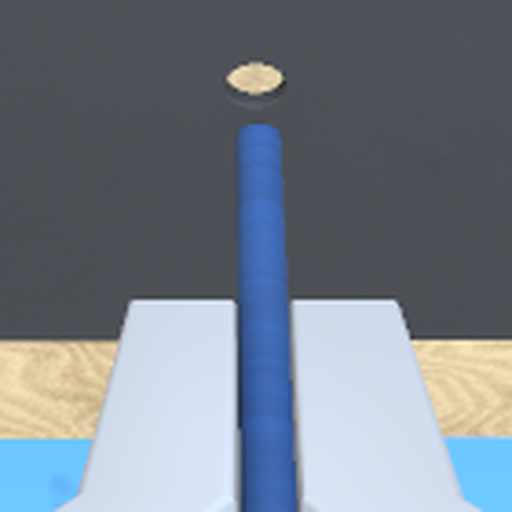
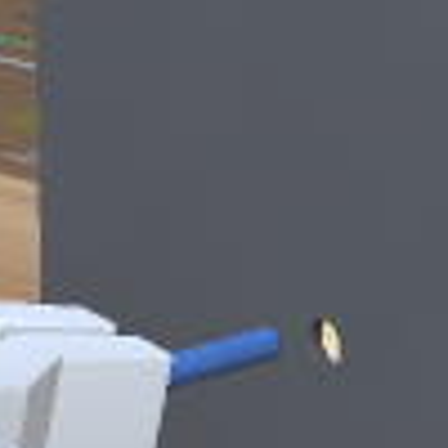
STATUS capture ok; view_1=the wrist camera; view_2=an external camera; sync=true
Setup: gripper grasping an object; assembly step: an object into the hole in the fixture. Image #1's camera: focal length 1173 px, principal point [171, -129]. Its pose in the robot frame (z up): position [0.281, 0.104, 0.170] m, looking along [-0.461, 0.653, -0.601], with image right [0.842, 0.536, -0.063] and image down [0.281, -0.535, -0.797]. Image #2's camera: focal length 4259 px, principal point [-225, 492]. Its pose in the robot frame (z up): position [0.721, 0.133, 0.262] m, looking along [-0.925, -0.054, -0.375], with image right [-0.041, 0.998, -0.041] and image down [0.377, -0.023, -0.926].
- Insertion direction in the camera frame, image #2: [0.88, -0.21, 0.43]

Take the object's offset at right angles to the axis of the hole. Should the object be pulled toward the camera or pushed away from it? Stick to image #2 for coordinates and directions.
pushed

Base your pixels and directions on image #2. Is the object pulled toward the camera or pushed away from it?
pulled
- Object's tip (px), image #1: [257, 131]

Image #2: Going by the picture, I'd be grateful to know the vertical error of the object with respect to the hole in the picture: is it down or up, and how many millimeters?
Up, 1.4 mm

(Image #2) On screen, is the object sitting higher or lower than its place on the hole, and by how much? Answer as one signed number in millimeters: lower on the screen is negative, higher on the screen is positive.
+1.4 mm
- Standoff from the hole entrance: 7.0 mm

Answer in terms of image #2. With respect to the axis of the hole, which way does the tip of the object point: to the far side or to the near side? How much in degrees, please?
1° to the near side
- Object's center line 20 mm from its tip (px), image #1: [263, 338]
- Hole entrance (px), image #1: [255, 86]
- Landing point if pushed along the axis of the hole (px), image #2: [324, 330]
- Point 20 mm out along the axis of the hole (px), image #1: [261, 266]
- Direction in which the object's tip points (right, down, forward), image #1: [0.03, -0.64, 0.77]
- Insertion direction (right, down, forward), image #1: [0.03, -0.60, 0.80]
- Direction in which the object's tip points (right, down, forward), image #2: [0.88, -0.25, 0.40]
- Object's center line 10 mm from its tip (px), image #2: [204, 362]
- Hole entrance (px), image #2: [323, 342]
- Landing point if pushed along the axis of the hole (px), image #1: [255, 75]
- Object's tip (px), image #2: [275, 342]
